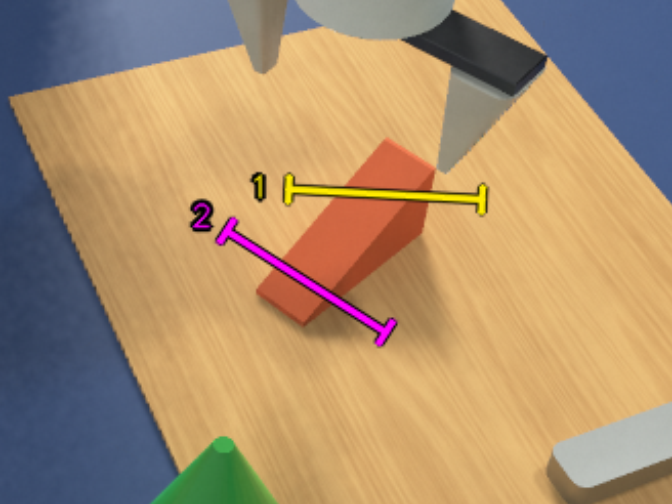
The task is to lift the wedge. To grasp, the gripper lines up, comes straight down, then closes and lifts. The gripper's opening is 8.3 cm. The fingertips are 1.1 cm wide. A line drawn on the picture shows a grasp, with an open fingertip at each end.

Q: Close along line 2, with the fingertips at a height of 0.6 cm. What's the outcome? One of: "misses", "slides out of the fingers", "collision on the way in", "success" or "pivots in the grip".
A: success
